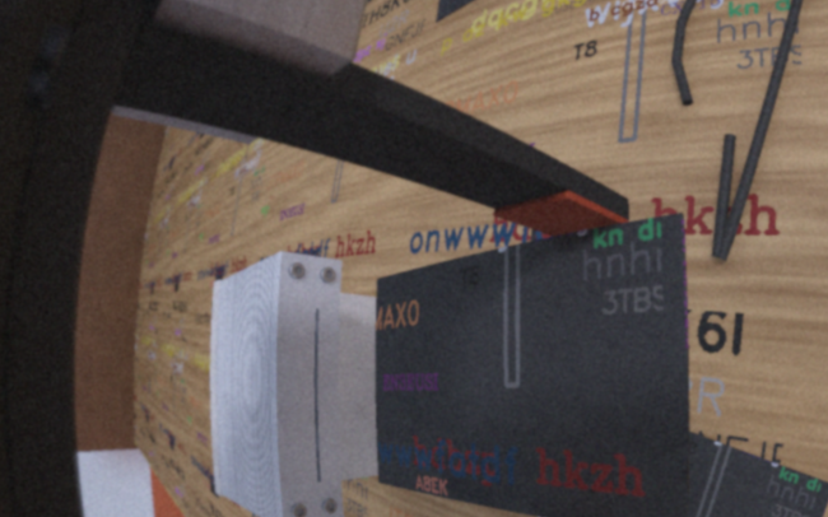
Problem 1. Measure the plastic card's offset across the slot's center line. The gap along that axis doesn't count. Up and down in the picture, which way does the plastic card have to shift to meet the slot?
Down
